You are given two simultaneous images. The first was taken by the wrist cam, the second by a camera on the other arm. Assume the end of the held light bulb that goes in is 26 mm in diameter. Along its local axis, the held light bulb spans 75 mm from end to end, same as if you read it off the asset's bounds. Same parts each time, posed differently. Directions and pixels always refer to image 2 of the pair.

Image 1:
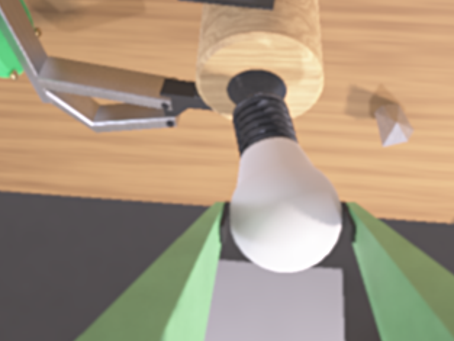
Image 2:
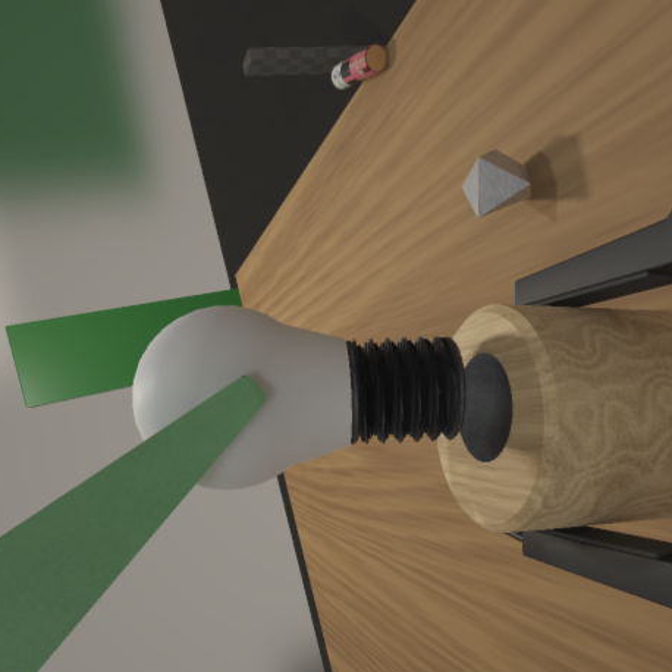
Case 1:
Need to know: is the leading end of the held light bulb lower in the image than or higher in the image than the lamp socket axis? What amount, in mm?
higher, 5 mm
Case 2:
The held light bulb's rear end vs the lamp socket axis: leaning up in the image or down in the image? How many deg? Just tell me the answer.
down, 2°
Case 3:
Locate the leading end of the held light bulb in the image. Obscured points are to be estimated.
[451, 387]

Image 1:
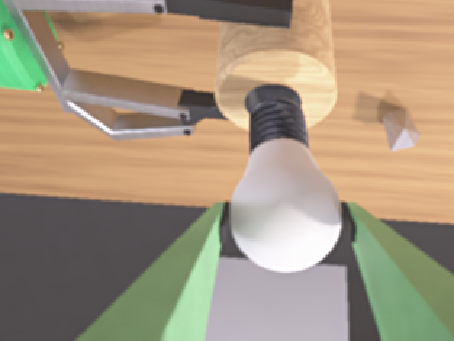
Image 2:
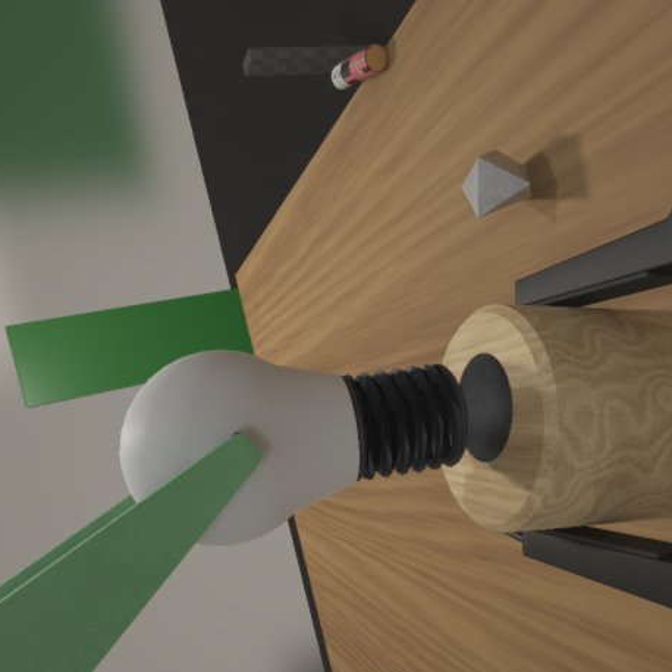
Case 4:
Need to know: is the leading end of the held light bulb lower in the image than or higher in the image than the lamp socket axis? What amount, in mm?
lower, 1 mm
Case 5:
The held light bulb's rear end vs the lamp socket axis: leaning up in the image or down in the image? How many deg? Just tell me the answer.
down, 7°
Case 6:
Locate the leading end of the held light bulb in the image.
[446, 414]
